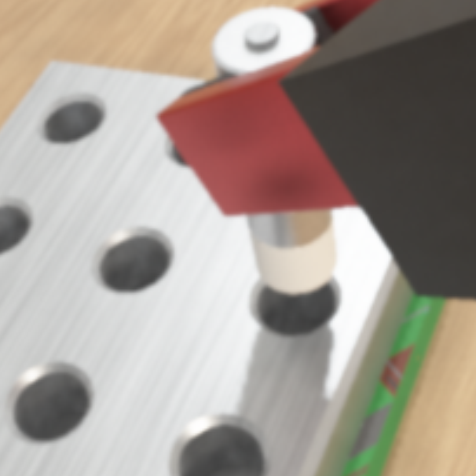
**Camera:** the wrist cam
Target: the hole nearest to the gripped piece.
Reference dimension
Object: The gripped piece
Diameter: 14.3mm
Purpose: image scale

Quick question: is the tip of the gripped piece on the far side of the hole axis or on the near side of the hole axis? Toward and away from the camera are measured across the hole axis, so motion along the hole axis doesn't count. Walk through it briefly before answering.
Leading end at (296, 261), hole at (294, 298)
Gap along the axis ≈ 11.7 mm
Pushed straight in, it lands at (304, 300)
Its miss has a component of 4.5 px to the near side
Scale that way ≈ 4.32 px/mm
Offset = 4.5 / 4.32 = 1.0 mm
=> near side
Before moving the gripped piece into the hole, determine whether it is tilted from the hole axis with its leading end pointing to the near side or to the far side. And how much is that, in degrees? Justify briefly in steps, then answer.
If it were straight, the gripped piece would be seen about 39° from end-on
It's seen about 38° from end-on
Its back end leans 39 - 38 = 1° to the near side, so its leading end points to the far side
=> far side, 1 deg
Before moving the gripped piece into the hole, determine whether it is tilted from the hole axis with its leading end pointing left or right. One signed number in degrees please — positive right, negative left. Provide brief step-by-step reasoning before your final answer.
Leading end at (296, 261)
50 mm back along its center line: (262, 38)
If it were straight, that would be at (250, 35)
The difference has a component of 11.4 px right
At about 7.39 px/mm, that's 11.4 / 7.39 = 1.5 mm
Its back end leans asin(1.5 / 50) = 2° that way, so its leading end points left
=> -2
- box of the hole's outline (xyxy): [255, 267, 335, 331]
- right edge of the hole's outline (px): (334, 290)
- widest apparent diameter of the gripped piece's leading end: 82 px
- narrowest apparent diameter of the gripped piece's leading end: 64 px
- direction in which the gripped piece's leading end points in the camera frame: [0.23, 0.62, 0.75]
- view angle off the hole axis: 37 deg
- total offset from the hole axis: 2.0 mm
